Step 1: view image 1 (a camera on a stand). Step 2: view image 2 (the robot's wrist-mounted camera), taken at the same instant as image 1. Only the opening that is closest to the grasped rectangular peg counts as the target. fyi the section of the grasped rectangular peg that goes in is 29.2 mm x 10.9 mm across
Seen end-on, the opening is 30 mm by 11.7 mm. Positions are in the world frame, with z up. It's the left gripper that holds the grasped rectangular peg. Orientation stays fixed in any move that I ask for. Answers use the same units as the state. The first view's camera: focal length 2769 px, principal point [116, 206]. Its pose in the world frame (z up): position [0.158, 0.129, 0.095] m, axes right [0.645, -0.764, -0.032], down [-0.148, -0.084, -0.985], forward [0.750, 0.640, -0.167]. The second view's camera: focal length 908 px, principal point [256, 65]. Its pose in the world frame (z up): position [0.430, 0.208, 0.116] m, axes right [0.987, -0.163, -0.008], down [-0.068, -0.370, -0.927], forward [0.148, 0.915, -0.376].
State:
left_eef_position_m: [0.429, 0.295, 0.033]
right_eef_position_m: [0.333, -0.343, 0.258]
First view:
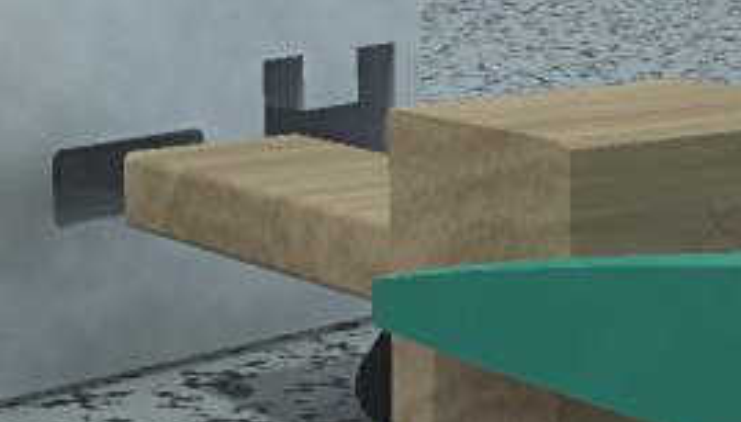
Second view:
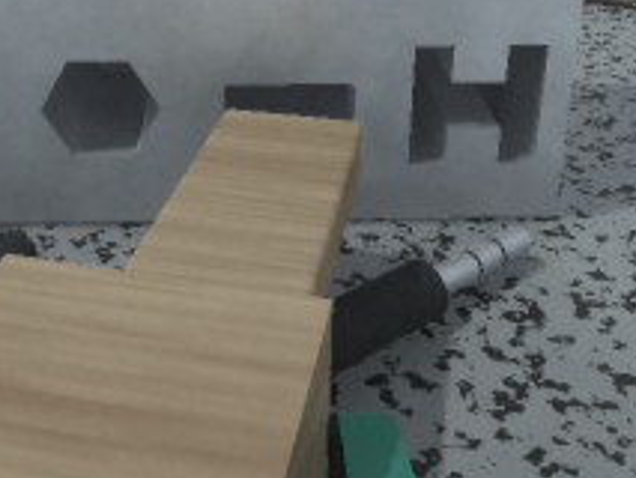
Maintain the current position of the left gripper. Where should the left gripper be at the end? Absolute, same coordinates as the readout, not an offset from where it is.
[0.429, 0.295, 0.033]
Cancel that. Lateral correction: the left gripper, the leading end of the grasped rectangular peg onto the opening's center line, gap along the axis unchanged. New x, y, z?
[0.429, 0.295, 0.032]
